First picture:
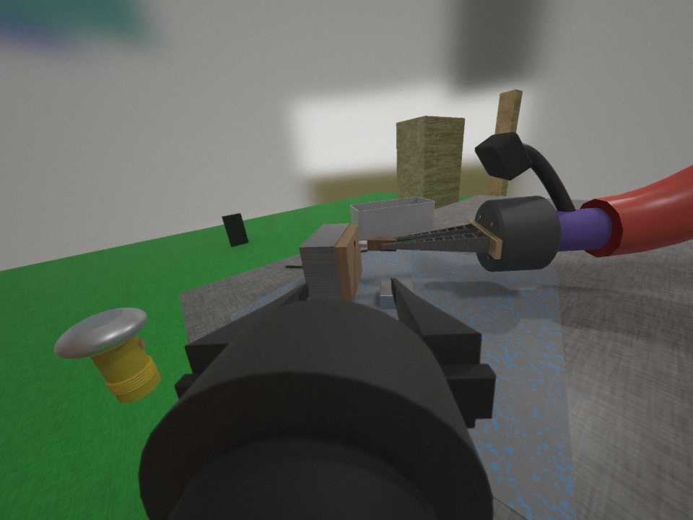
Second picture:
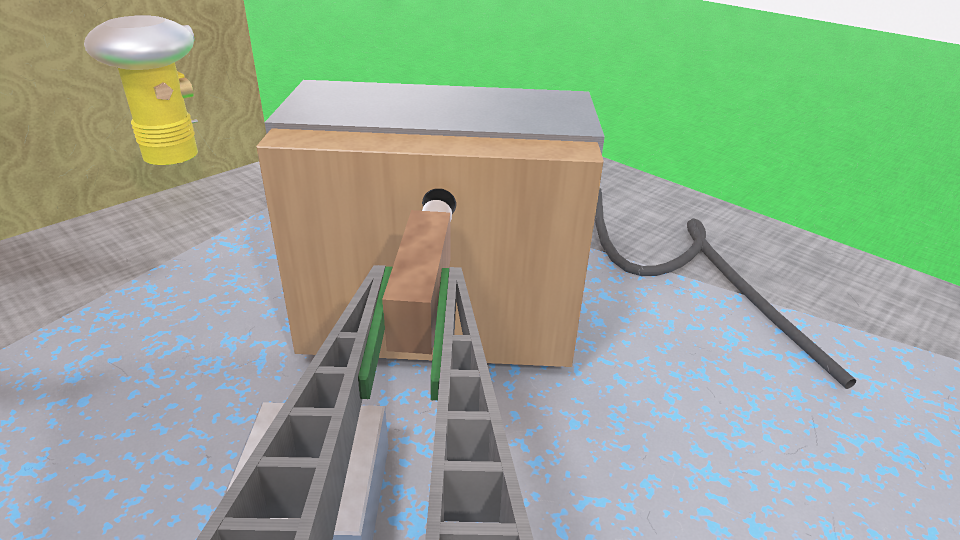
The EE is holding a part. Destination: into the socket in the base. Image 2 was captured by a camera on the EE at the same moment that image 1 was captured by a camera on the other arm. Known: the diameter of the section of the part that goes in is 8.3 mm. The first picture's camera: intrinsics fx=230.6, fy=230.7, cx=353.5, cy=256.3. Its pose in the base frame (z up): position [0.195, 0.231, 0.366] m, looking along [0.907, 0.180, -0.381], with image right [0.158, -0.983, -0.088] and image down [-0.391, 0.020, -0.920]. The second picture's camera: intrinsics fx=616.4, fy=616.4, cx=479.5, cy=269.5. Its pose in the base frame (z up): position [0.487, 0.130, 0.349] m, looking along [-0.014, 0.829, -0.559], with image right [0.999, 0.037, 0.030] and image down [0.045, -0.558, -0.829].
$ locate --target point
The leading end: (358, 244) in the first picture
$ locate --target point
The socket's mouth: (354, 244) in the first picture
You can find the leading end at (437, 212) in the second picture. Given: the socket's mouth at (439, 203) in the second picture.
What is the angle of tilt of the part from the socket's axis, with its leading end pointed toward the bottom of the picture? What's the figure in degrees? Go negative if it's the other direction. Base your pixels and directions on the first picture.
-3

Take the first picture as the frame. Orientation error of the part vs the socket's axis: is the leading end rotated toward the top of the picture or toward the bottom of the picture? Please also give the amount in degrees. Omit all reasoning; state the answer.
up, 3°

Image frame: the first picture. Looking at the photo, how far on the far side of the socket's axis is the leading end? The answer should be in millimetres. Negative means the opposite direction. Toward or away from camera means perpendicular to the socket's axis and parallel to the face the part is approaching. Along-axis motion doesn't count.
0

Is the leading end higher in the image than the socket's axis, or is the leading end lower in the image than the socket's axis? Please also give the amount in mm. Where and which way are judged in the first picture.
0 mm

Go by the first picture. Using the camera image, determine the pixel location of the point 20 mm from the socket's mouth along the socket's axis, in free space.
(370, 243)

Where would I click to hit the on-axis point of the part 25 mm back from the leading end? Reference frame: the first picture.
(378, 244)

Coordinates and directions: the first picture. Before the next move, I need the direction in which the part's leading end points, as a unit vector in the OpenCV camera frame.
[-0.98, -0.03, 0.20]

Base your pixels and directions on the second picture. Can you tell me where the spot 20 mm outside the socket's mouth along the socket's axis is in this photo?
(432, 240)

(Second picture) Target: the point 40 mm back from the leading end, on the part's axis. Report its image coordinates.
(413, 304)

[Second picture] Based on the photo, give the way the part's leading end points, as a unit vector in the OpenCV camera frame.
[0.07, -0.58, 0.81]

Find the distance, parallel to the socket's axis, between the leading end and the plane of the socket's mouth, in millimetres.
5 mm

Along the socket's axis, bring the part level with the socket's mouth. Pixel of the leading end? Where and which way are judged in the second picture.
(439, 203)

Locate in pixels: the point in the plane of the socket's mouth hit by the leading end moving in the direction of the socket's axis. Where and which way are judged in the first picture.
(354, 244)
